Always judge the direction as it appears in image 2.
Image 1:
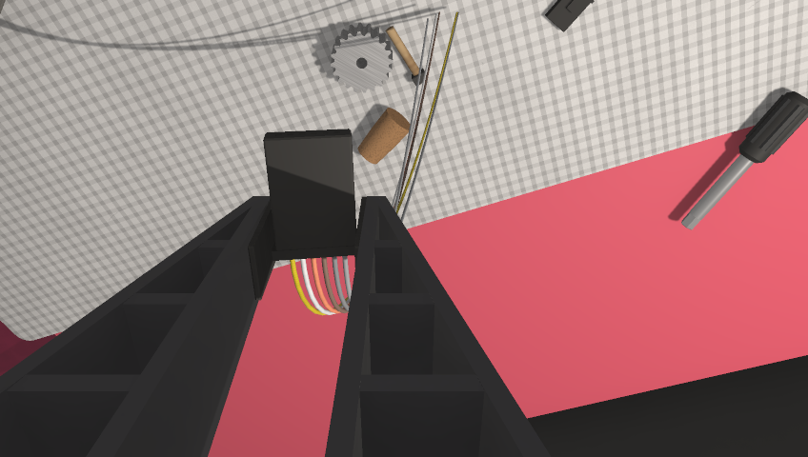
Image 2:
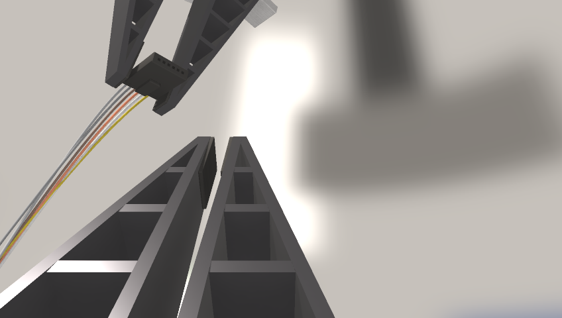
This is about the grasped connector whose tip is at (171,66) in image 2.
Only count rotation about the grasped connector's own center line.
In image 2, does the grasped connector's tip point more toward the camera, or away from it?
toward
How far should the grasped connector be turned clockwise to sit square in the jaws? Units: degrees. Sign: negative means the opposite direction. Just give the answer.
7
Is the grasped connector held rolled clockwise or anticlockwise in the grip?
anticlockwise
